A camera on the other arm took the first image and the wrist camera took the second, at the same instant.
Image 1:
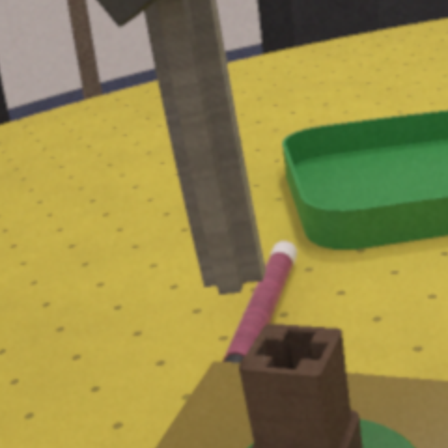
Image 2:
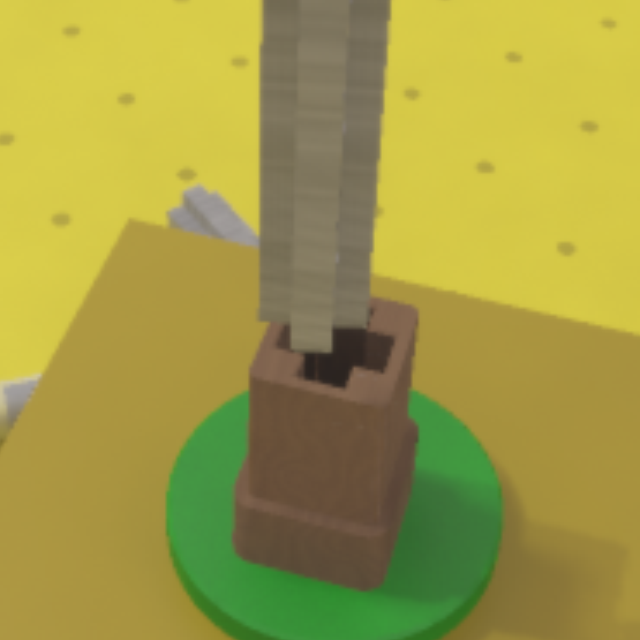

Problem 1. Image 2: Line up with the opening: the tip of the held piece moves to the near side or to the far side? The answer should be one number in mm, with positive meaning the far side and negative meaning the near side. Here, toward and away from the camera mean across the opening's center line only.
11
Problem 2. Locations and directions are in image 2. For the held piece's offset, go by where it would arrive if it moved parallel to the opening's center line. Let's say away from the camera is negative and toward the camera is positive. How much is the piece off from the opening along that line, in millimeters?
+11 mm
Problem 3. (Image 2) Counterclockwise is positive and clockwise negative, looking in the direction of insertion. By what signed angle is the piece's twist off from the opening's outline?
+12.7°
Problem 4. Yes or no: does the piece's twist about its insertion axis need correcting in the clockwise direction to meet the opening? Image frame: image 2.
Yes
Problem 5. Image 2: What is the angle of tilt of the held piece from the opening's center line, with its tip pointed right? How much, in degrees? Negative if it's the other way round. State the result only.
0.5
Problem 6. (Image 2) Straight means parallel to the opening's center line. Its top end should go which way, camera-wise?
Away from the camera.
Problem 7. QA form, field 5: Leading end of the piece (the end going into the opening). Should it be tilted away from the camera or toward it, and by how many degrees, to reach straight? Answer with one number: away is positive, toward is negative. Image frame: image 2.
-2.8°
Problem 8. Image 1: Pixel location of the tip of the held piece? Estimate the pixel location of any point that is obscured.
(235, 279)
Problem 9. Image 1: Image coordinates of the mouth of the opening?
(291, 348)
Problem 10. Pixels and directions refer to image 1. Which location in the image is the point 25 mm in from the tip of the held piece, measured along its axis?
(213, 177)
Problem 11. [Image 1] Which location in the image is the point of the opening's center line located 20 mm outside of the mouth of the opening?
(280, 272)
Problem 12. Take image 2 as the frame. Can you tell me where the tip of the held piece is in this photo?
(313, 311)
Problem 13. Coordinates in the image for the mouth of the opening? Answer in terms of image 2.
(336, 340)
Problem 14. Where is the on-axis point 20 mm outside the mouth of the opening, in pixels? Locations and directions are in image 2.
(343, 237)
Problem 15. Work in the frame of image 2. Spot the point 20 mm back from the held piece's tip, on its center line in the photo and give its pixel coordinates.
(318, 201)
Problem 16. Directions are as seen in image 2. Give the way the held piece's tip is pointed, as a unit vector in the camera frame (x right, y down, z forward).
[-0.05, 0.73, 0.68]
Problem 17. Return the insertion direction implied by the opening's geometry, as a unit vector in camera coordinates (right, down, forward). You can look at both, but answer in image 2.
[-0.06, 0.77, 0.64]
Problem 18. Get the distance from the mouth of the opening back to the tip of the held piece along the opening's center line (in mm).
17
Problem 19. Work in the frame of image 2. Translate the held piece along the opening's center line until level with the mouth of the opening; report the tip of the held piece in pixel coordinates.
(309, 399)
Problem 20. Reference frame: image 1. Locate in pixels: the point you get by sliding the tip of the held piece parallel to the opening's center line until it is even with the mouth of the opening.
(246, 343)
